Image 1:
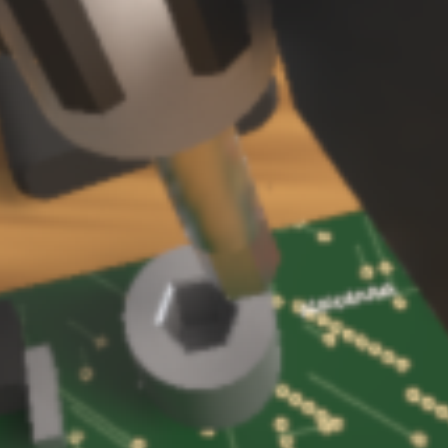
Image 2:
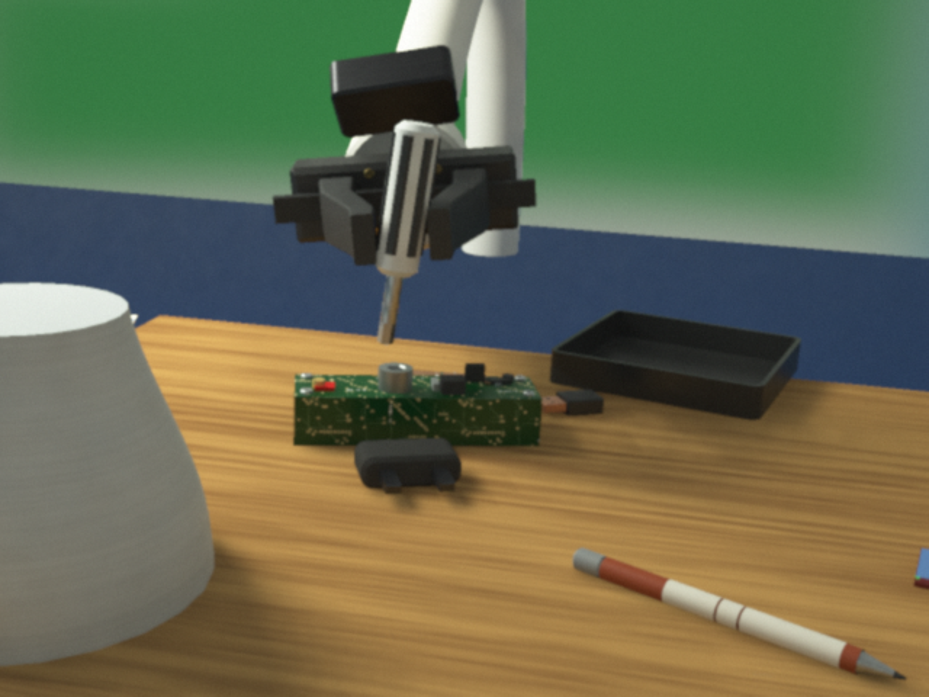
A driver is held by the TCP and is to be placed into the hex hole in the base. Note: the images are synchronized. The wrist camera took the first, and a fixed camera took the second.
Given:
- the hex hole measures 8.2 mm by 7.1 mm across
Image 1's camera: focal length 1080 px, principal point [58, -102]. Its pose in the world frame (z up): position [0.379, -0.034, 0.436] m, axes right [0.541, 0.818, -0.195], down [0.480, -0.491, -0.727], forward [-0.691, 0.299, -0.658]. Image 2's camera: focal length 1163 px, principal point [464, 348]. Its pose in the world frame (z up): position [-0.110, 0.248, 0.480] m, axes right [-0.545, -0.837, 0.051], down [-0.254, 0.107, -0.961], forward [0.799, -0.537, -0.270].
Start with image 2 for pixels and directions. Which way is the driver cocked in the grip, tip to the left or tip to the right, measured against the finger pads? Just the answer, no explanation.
left

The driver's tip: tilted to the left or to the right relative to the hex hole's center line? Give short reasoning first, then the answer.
Tip at [385, 343]
50 mm back along its center line: [401, 235]
If it were straight, that would be at [388, 234]
The difference has a component of 12.8 px to the right
At about 2.26 px/mm, that's 12.8 / 2.26 = 5.7 mm
Its rear end leans asin(5.7 / 50) = 7° that way, so its tip points to the left
Answer: left

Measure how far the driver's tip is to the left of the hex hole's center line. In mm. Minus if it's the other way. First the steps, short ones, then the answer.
Tip at [385, 343], hex hole at [395, 367]
Gap along the axis ≈ 10.9 mm
Pushed straight in, it lands at [384, 366]
Its miss has a component of 11.6 px to the left
Scale that way ≈ 2.19 px/mm
Offset = 11.6 / 2.19 = 5.3 mm
Answer: 5.3

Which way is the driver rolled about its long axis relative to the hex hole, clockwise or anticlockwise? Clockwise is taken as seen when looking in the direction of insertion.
clockwise

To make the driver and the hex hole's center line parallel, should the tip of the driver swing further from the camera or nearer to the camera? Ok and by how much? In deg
1 degree further

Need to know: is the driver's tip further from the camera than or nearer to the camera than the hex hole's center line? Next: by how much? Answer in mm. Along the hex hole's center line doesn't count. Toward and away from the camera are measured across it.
1.7 mm further
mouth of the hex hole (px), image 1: [198, 313]
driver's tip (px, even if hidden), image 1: [243, 267]
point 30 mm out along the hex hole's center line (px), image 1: [160, 147]
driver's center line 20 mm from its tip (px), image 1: [197, 156]
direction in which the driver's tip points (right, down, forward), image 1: [0.30, 0.69, 0.65]
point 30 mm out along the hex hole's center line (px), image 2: [398, 303]
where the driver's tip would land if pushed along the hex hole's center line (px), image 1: [251, 321]

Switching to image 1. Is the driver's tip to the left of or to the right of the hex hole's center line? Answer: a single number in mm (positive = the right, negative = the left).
5.3

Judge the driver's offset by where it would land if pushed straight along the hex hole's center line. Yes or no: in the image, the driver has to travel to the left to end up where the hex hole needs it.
Yes
